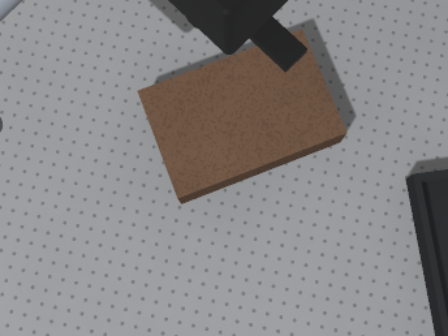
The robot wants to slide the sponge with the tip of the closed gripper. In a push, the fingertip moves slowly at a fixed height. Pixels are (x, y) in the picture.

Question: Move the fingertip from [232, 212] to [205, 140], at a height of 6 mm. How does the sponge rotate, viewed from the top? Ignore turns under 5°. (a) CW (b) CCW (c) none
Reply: a
